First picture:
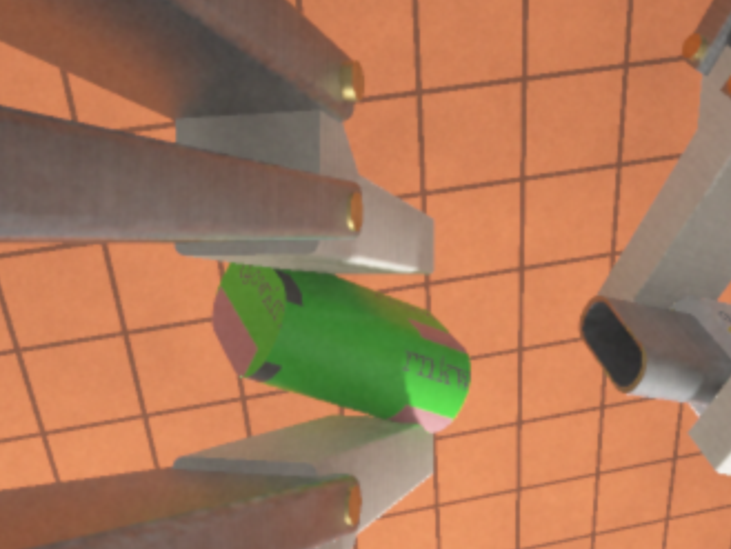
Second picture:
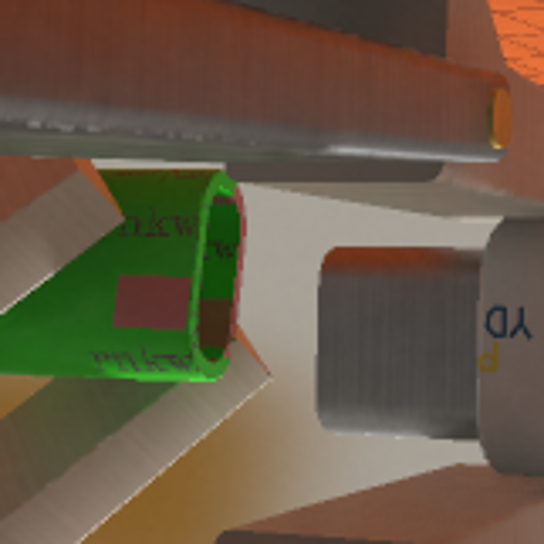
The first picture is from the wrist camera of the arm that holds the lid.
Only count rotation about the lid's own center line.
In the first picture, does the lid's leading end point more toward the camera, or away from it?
away

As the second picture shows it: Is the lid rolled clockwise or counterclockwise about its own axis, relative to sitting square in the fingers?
counterclockwise

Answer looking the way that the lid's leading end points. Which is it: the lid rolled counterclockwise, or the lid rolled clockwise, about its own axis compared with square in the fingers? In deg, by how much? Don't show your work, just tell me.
27° clockwise

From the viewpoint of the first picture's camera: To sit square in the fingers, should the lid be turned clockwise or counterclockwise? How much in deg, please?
27° counterclockwise
